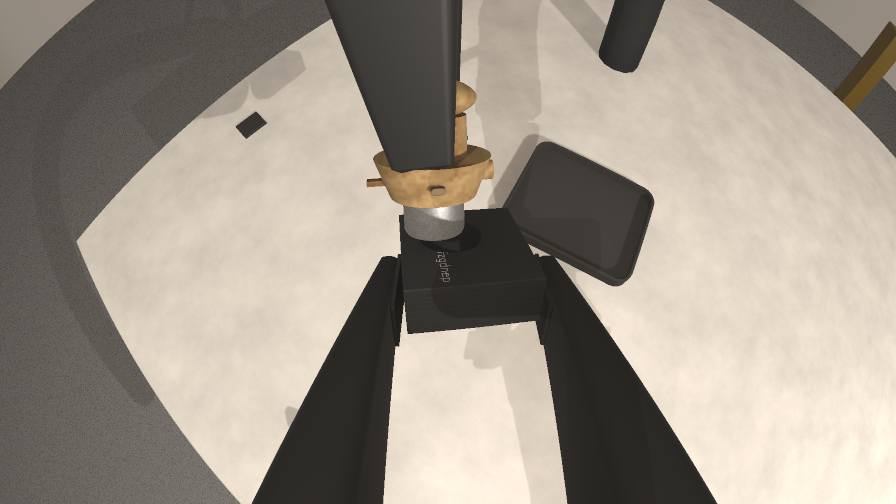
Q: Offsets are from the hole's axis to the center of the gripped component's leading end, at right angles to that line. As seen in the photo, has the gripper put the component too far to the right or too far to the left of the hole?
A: It has put it too far to the left.
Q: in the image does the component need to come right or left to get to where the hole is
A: right
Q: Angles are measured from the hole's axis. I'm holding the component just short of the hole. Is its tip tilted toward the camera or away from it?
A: Toward the camera.
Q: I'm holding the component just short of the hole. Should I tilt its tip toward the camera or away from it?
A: Away from the camera.
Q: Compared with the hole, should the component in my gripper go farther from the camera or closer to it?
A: It should go farther from the camera.
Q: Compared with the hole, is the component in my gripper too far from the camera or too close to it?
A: It's too close to the camera.
